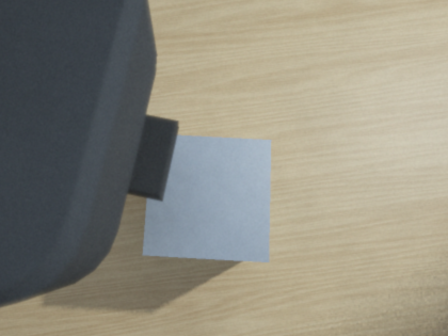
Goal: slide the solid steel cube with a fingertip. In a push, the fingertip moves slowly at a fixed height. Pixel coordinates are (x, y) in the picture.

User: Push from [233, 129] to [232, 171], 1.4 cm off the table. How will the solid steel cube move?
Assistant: It slides, and turns clockwise by about 10° (seen from above).
